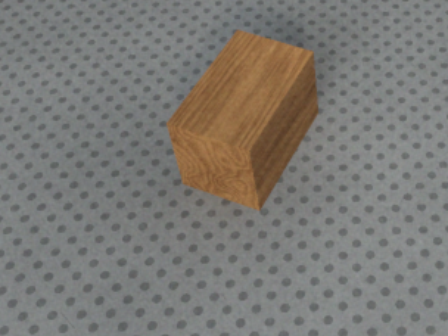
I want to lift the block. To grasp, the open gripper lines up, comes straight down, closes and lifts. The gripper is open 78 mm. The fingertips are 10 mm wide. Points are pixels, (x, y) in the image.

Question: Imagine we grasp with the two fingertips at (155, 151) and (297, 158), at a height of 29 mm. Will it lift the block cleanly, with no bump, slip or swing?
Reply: Yes
